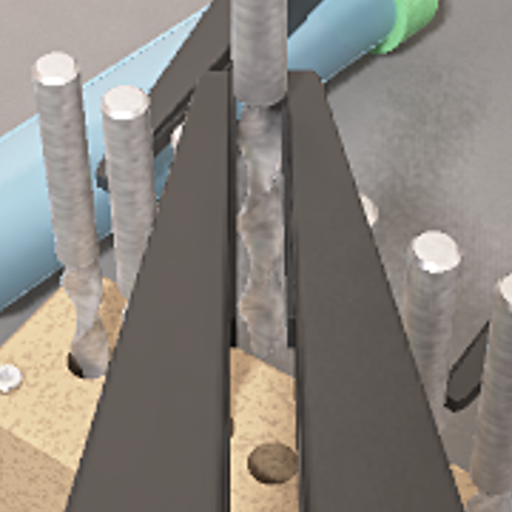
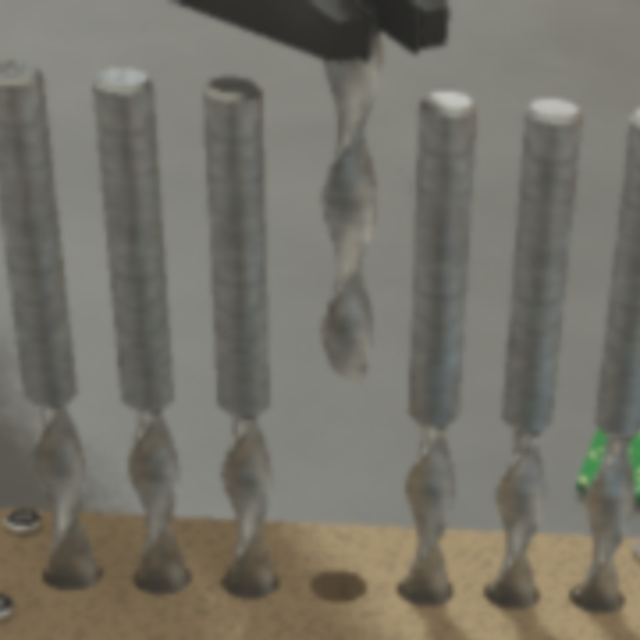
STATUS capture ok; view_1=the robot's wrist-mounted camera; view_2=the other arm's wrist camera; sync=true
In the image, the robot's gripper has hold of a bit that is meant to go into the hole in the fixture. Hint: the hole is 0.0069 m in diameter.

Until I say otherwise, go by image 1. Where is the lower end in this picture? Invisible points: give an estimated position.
(261, 342)

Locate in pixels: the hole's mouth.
(272, 463)

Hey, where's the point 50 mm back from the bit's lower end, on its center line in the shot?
(259, 30)

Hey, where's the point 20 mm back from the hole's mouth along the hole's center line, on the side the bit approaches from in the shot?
(272, 371)

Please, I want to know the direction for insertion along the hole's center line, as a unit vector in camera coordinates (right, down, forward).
[0.01, 0.73, 0.68]

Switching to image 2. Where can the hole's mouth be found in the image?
(338, 586)

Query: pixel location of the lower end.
(346, 370)

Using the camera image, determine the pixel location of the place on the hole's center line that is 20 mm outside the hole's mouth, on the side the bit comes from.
(339, 434)

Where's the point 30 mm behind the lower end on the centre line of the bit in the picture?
(351, 84)

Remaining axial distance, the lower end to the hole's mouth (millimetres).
26.9 mm

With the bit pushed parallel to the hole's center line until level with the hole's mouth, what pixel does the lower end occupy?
(344, 579)

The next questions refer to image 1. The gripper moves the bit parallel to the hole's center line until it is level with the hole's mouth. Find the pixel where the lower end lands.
(262, 468)

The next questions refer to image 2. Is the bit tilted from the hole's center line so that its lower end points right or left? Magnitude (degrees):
left, 0.5 degrees

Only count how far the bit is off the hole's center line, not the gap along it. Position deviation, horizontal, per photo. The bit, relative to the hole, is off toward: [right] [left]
Right

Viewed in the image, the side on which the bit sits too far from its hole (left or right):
Right

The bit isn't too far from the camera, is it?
Yes, it is.

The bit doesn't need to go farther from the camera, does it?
No, it doesn't.
